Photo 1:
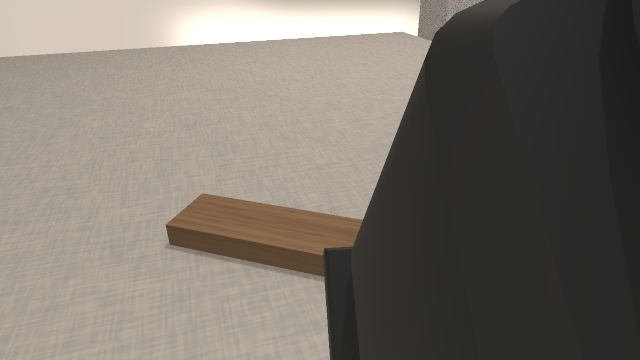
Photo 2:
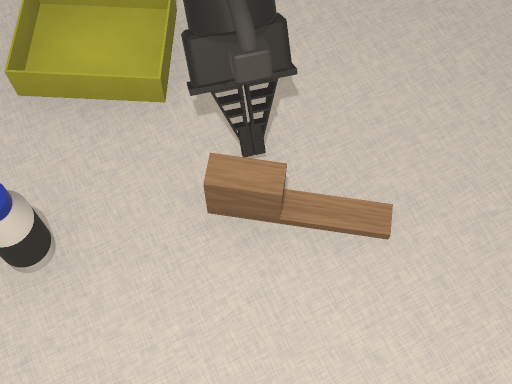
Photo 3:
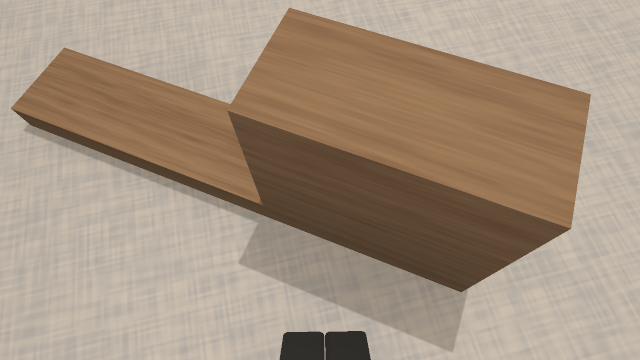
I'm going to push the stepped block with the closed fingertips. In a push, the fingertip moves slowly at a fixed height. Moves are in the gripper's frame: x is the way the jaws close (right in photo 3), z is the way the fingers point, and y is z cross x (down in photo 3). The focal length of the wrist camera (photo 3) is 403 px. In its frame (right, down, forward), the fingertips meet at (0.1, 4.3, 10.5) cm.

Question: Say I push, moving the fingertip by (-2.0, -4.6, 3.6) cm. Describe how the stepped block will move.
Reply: It slides, and turns clockwise by about 20° (seen from above).

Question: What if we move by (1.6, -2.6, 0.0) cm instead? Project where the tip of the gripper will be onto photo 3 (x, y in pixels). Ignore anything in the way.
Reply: (388, 252)

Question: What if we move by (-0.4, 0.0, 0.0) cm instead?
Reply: (310, 345)
